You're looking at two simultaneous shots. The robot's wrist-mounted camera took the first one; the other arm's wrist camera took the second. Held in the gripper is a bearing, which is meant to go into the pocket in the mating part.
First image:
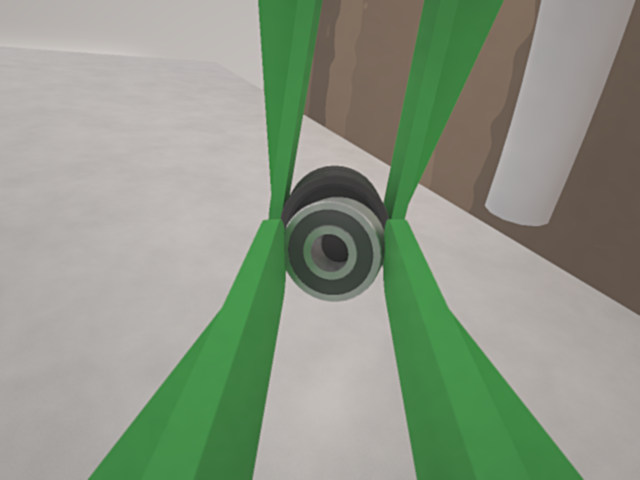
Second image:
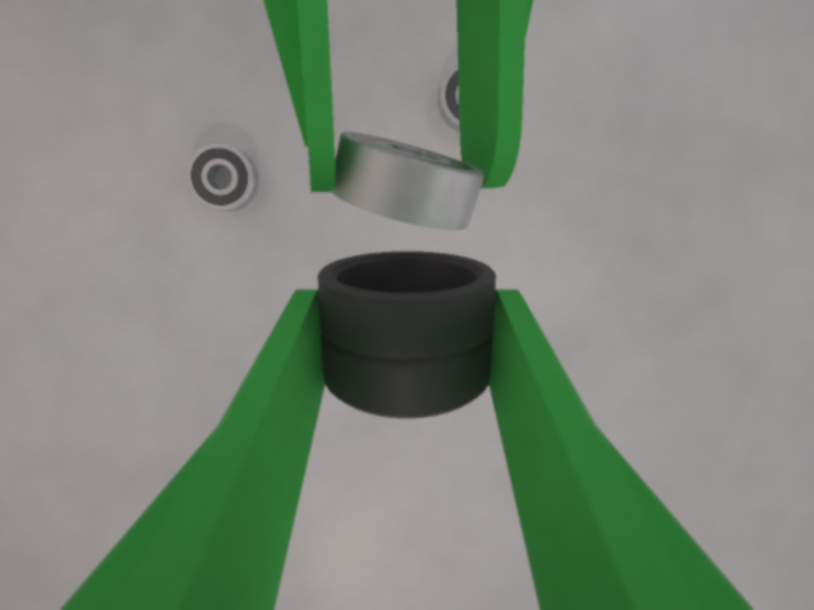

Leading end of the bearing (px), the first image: (338, 244)
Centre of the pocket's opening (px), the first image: (334, 230)
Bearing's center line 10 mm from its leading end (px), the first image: (329, 253)
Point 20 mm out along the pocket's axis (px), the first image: (334, 252)
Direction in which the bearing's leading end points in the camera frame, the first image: [0.28, -0.20, 0.94]
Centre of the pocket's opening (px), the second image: (406, 270)
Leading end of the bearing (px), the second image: (400, 205)
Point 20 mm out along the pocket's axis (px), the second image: (406, 165)
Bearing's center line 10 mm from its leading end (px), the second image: (413, 152)
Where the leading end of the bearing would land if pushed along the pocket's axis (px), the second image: (400, 270)
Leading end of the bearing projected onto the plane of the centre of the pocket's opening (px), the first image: (338, 231)
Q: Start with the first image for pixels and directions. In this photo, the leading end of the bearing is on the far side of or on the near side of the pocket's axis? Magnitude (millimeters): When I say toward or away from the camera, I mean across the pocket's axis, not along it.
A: 0.4 mm to the far side
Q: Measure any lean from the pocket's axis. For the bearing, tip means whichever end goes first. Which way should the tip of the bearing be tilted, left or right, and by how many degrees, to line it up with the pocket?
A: Left, 14 degrees
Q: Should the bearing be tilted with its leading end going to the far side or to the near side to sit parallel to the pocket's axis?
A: Near side
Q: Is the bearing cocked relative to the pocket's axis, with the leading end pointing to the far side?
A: Yes
